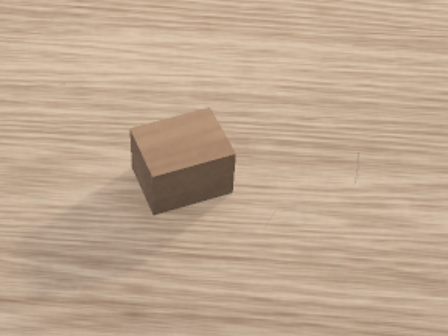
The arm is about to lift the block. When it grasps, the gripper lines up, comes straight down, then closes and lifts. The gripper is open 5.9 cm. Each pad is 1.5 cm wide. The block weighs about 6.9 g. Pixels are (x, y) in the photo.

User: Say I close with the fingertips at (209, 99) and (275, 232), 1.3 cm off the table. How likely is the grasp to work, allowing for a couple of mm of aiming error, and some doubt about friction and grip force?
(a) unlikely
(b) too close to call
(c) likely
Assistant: b
